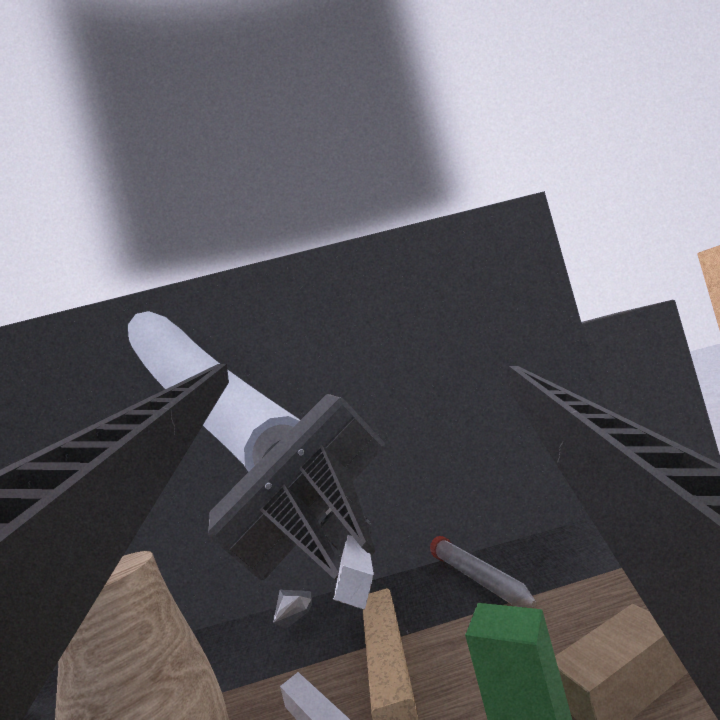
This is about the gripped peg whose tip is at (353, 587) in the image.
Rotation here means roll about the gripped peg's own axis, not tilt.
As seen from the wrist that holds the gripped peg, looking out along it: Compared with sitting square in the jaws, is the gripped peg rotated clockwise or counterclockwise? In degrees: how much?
27° clockwise
